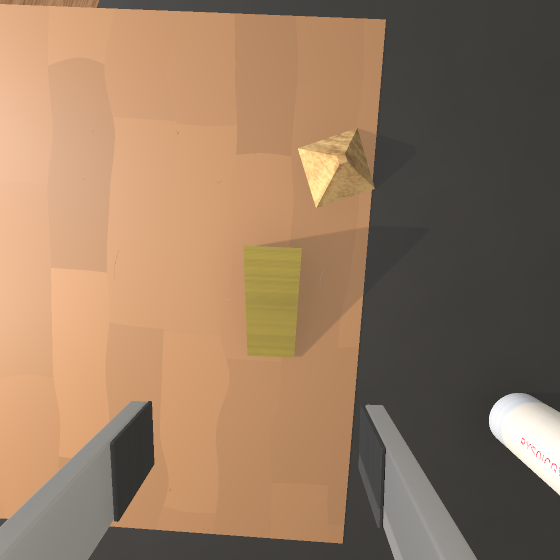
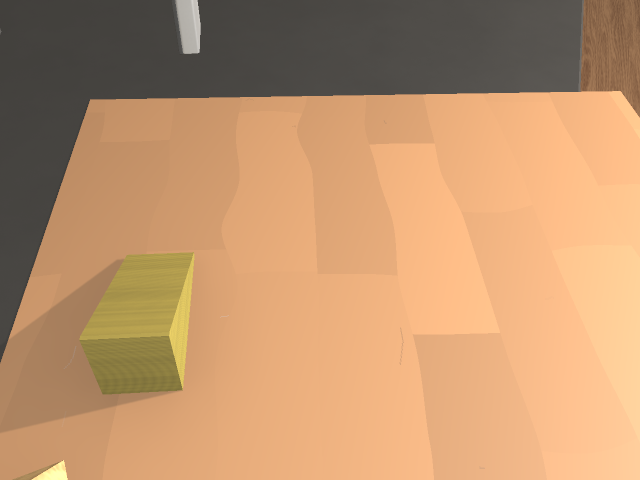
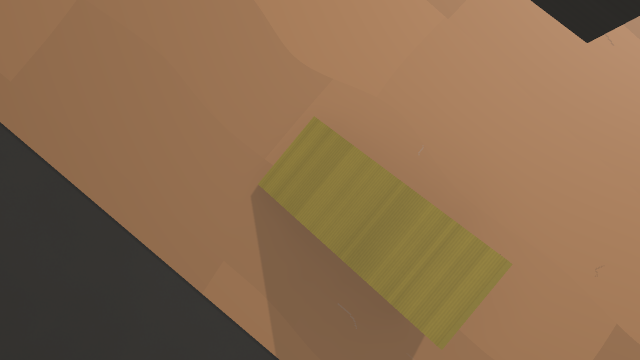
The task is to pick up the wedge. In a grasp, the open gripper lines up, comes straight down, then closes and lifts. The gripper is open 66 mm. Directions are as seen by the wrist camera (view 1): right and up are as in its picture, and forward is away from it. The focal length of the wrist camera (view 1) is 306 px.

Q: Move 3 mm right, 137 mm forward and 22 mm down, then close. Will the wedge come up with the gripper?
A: No.

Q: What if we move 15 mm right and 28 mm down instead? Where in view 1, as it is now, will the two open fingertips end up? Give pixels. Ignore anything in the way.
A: (198, 519) and (405, 525)

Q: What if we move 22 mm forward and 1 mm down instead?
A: (176, 407) and (344, 409)

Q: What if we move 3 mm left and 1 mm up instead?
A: (145, 430) and (351, 434)

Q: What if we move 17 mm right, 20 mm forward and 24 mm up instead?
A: (219, 345) and (391, 346)
